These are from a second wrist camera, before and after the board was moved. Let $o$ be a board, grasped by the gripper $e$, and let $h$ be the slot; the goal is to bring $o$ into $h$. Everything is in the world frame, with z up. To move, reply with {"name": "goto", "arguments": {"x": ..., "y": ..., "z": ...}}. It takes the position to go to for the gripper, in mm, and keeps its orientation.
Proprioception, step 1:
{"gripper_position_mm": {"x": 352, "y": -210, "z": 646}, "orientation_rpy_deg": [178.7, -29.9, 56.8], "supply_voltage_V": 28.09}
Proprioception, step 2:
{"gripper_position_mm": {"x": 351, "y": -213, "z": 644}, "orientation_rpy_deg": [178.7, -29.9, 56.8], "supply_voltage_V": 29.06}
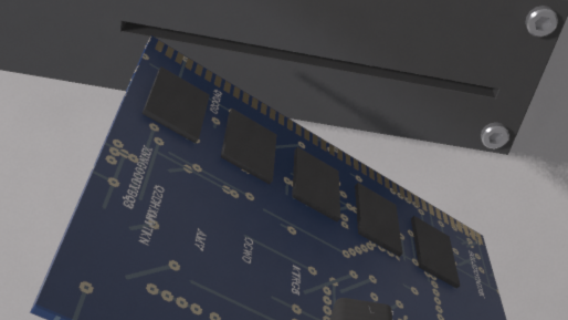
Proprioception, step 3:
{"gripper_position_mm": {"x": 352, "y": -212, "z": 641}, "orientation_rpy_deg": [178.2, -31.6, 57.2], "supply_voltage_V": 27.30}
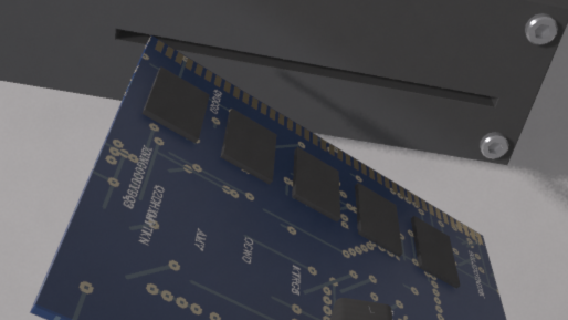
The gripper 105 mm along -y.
{"name": "goto", "arguments": {"x": 352, "y": -317, "z": 641}}
